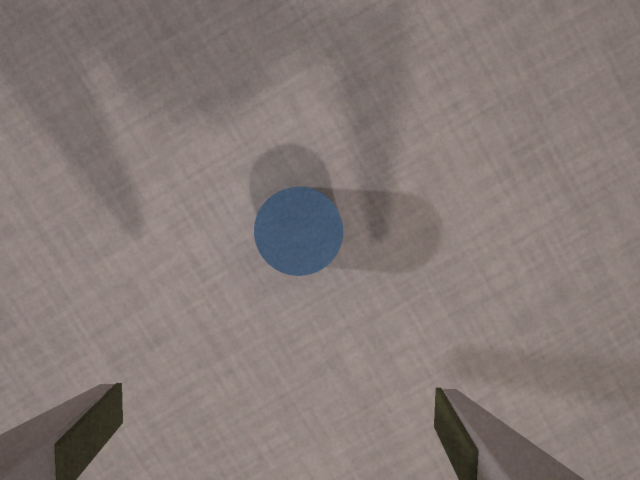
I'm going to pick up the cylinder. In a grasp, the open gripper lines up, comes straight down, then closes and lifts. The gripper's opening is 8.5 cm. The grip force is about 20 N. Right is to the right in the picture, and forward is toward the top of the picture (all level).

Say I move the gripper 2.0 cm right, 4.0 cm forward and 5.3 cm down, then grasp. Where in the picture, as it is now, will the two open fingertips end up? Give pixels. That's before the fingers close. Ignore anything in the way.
(228, 235) and (458, 239)

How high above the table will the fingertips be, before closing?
1.2 cm

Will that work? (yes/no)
yes
